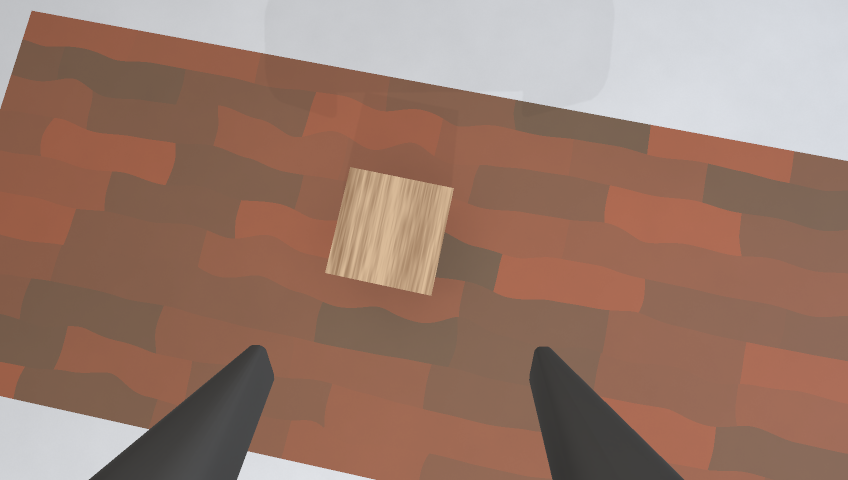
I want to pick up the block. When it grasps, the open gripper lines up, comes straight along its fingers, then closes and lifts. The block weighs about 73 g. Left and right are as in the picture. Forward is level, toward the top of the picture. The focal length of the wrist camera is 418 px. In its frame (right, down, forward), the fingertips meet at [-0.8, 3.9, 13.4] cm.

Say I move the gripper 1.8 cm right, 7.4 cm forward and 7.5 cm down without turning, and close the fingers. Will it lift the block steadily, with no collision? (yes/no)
no
